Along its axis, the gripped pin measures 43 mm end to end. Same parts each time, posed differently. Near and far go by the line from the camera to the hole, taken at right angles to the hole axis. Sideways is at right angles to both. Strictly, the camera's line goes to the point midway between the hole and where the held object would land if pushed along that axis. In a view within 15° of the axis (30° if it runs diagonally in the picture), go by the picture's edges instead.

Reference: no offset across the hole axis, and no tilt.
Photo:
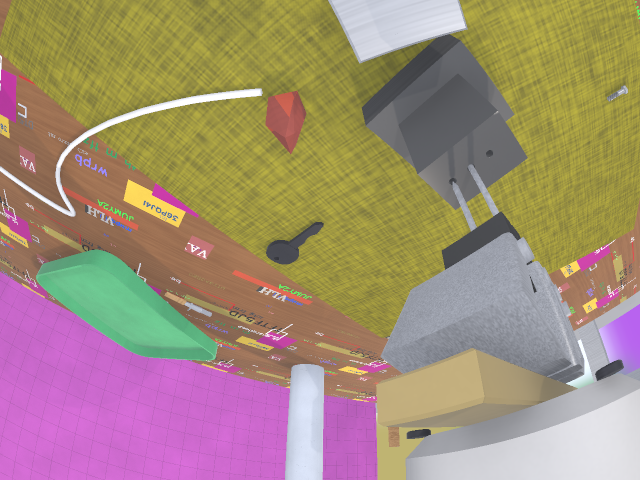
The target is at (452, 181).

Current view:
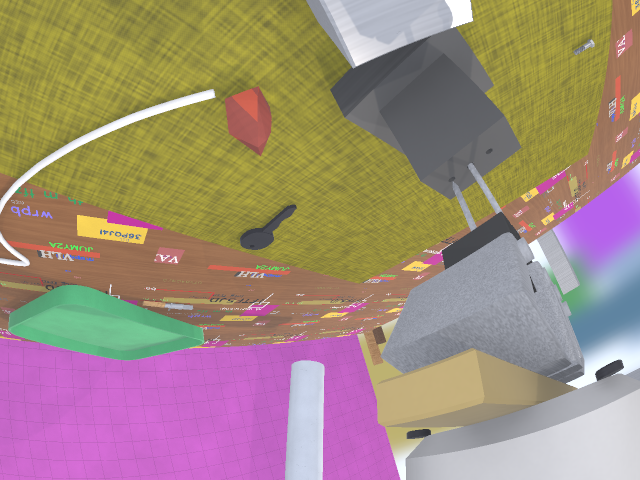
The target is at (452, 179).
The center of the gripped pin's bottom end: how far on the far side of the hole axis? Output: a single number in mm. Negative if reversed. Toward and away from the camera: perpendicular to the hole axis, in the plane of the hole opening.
+1

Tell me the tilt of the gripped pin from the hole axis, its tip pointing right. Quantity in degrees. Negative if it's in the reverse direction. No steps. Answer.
+4

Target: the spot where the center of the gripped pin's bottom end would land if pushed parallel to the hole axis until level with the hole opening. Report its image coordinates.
(452, 181)

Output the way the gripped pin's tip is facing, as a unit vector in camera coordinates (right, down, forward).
[0.03, -0.74, 0.67]

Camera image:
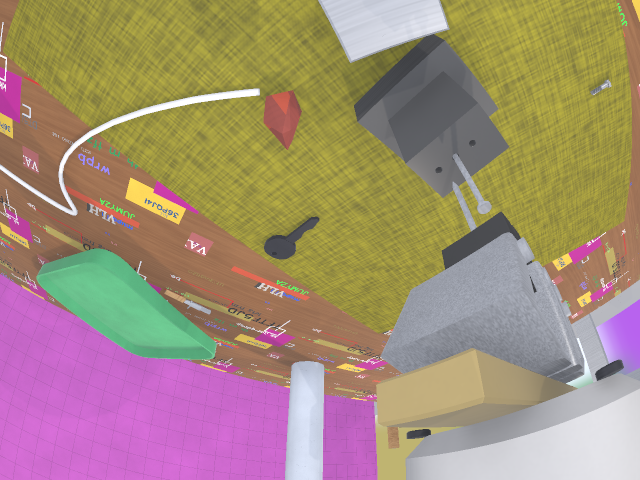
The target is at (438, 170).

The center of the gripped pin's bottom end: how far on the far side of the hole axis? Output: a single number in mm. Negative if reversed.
-1

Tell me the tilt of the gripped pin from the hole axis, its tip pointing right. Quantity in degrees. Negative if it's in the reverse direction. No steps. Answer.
+1

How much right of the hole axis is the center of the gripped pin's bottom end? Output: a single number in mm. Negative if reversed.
+3

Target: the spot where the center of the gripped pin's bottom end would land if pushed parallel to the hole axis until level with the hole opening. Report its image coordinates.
(444, 165)

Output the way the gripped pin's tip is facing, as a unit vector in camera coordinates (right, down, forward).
[0.03, -0.74, 0.67]

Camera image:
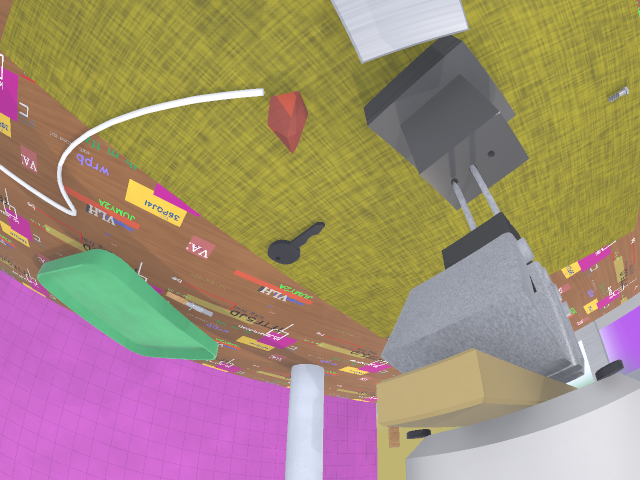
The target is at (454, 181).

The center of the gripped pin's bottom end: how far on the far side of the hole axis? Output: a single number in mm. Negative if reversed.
0

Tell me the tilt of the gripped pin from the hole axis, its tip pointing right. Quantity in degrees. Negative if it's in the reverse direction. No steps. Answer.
0

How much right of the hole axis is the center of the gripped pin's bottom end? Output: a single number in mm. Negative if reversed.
0

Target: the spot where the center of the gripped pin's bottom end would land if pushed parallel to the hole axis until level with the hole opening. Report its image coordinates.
(453, 181)

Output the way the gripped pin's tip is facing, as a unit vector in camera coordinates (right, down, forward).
[0.04, -0.74, 0.67]

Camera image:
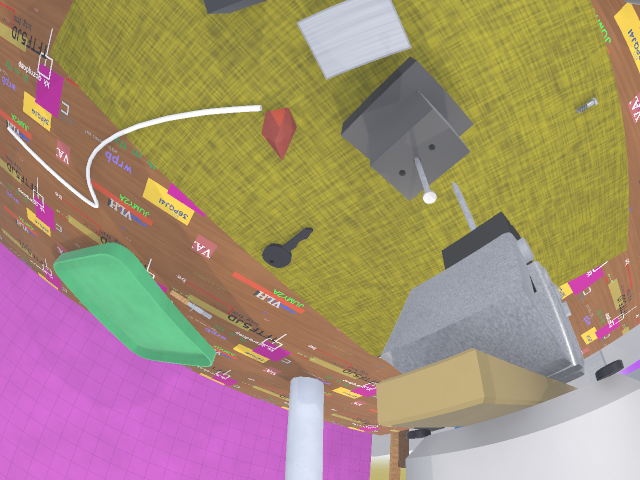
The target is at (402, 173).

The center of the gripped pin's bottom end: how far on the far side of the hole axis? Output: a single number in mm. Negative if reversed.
-1

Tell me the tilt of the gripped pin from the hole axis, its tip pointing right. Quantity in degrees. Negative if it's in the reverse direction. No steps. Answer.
-1

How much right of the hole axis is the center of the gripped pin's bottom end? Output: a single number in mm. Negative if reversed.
+17

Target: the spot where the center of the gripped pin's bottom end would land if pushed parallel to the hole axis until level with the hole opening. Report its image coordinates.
(440, 156)

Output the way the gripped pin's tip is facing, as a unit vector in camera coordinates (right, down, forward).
[0.03, -0.74, 0.67]

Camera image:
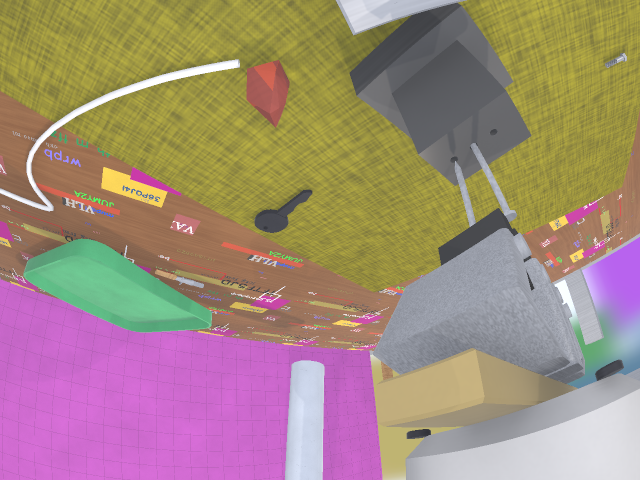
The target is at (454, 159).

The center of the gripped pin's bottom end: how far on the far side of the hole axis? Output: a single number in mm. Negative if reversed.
-1

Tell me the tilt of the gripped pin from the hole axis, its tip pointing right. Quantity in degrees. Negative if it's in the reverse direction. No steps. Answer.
+7

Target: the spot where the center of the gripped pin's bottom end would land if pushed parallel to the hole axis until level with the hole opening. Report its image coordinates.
(453, 157)

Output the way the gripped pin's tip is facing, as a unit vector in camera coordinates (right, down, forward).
[0.01, -0.90, 0.44]

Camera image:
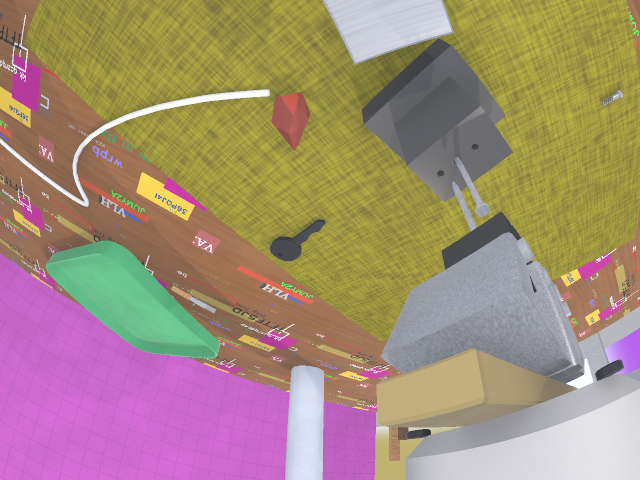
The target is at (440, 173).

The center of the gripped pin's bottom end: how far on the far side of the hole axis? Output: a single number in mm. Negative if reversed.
-1

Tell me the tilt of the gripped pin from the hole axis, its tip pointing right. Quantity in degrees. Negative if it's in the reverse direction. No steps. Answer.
-1

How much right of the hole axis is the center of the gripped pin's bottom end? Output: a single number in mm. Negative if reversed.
+3

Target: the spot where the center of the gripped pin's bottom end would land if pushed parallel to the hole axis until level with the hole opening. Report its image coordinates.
(447, 168)

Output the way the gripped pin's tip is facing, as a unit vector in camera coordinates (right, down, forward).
[0.03, -0.74, 0.67]

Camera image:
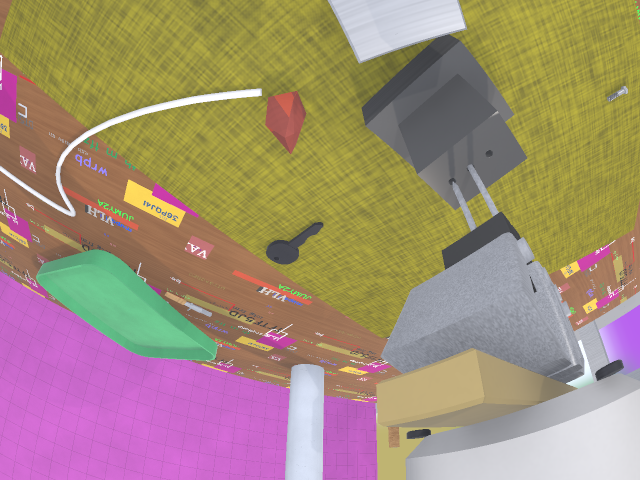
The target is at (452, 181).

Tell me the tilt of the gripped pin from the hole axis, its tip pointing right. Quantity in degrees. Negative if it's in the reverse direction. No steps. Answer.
0

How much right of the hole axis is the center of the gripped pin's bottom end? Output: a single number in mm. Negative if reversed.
0

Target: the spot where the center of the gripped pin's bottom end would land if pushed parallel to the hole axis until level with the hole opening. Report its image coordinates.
(452, 181)

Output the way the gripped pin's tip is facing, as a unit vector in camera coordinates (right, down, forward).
[0.03, -0.74, 0.67]
